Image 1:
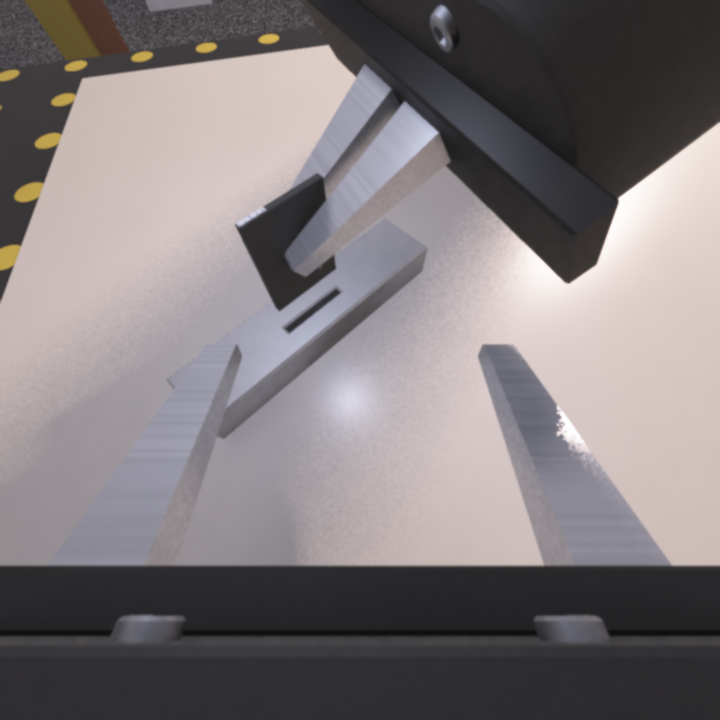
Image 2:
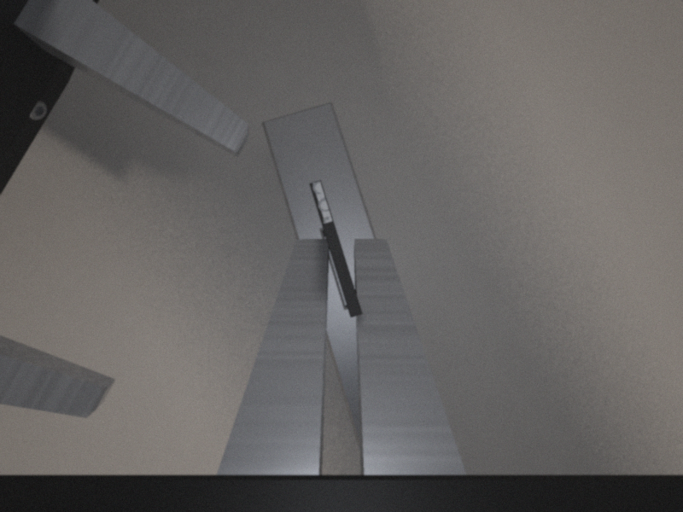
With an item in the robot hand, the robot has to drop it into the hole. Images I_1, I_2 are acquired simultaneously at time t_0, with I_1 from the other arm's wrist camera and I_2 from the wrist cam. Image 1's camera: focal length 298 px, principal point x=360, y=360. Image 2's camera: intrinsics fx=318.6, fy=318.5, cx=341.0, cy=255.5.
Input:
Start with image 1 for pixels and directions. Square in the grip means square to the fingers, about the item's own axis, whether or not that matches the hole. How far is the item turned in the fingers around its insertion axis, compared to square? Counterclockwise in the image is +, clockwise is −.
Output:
17°
